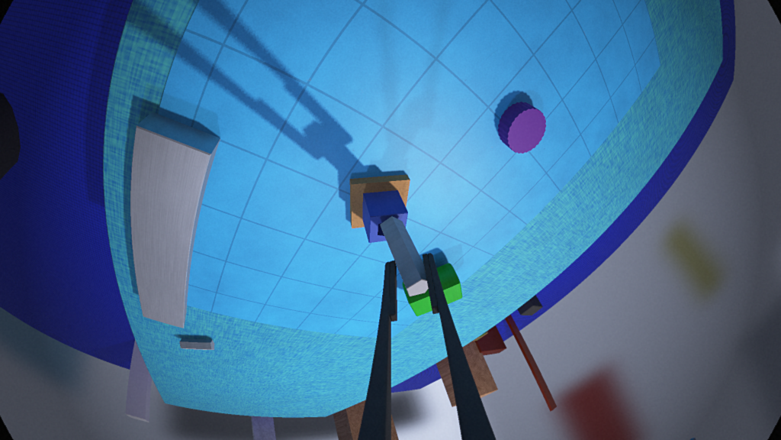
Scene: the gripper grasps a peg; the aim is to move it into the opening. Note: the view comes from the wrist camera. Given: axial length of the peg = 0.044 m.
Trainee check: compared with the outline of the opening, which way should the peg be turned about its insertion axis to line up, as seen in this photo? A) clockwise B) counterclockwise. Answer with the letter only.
A
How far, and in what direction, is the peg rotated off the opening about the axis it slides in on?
18 degrees counterclockwise
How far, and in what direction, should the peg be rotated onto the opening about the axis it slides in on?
18 degrees clockwise
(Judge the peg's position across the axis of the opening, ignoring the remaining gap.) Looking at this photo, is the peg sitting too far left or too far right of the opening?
It's sitting too far right.
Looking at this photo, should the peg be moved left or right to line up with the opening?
It should be moved left.
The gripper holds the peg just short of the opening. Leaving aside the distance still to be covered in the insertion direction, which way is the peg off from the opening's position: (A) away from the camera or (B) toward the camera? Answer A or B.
B
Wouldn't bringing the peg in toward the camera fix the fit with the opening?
No
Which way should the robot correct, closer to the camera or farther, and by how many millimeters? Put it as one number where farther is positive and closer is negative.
+4.6 mm
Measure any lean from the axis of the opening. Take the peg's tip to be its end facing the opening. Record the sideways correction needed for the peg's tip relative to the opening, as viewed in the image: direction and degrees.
Right, 3°
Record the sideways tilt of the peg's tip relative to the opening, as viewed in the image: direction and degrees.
Left, 3°
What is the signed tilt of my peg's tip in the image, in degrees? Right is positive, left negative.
-3°
